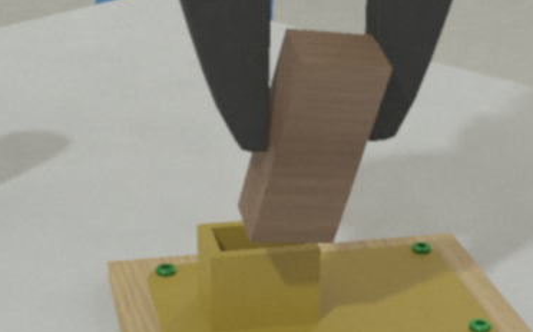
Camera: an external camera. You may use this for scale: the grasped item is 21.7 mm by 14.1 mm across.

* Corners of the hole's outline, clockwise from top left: (210, 227), (293, 221), (306, 244), (220, 251)
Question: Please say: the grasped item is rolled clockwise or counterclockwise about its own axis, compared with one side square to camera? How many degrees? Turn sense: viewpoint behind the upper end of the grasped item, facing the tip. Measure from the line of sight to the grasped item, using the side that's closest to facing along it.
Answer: Counterclockwise, 25 degrees
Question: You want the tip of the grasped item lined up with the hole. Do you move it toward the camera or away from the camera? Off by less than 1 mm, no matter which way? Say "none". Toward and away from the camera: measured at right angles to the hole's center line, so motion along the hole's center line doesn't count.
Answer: Away
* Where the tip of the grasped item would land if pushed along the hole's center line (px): (284, 263)
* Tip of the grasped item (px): (285, 224)
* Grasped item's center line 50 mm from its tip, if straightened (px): (288, 30)
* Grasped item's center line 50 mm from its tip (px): (336, 55)
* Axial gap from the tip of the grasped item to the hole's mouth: 10.7 mm
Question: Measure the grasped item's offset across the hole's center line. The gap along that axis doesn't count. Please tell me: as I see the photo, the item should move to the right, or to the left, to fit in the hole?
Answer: To the left
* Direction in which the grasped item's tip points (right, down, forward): [-0.25, 0.79, 0.56]
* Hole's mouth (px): (257, 236)
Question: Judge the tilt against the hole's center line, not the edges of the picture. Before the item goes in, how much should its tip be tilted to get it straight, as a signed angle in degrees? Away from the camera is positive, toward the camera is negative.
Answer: -13°
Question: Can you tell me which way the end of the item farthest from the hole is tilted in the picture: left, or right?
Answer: Right
